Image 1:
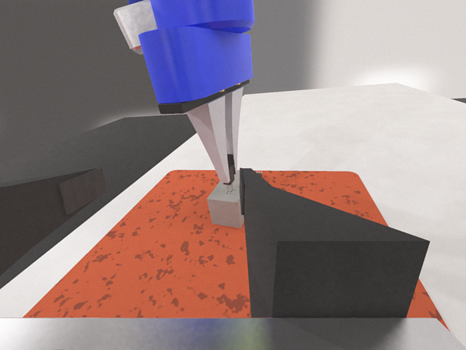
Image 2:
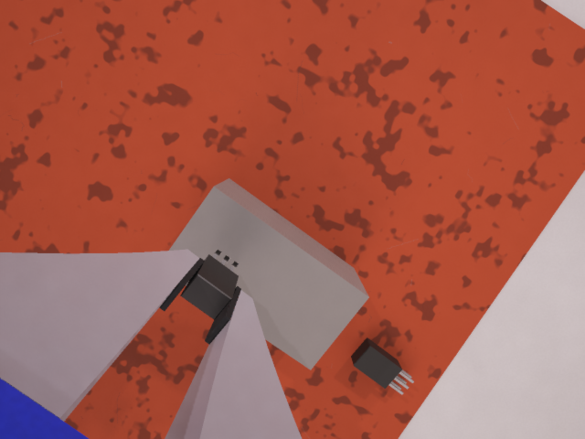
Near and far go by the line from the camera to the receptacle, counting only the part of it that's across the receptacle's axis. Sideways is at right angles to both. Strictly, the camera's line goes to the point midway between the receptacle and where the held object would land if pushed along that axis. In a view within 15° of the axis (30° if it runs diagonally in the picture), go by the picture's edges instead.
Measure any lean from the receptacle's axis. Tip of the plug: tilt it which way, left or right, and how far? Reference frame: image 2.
2° to the right
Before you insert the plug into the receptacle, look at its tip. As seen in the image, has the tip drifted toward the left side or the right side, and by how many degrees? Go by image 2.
The left side, 2 degrees
